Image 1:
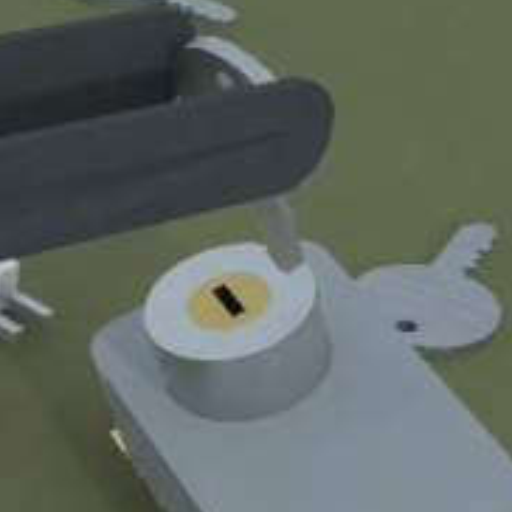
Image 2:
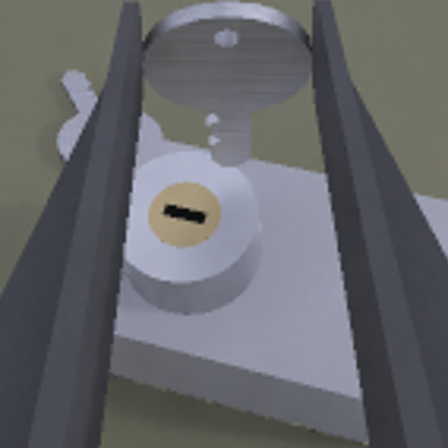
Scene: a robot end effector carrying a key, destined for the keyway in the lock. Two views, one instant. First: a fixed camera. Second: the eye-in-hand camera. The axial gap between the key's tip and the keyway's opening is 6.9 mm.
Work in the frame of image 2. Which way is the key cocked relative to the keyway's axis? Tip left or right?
Left
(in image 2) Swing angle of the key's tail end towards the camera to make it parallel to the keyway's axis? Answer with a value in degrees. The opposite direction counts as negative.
-2
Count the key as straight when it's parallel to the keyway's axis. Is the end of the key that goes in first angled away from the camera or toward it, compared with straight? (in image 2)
away
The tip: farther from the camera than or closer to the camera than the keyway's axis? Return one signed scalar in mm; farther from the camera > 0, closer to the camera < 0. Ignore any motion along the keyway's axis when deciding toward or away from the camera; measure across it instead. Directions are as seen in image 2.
4.9
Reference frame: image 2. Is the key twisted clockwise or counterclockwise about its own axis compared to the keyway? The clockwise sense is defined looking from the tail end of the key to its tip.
Counterclockwise
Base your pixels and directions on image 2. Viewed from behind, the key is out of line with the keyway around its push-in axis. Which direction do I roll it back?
Clockwise
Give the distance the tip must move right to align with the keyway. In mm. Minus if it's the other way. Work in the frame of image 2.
-9.5
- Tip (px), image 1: [287, 268]
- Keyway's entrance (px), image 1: [228, 300]
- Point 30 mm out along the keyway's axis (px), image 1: [184, 158]
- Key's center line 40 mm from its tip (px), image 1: [234, 80]
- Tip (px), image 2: [229, 163]
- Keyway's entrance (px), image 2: [184, 214]
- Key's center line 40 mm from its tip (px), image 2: [227, 33]
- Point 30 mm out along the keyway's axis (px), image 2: [166, 124]
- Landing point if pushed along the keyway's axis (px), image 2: [231, 182]
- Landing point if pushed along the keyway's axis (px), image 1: [296, 300]
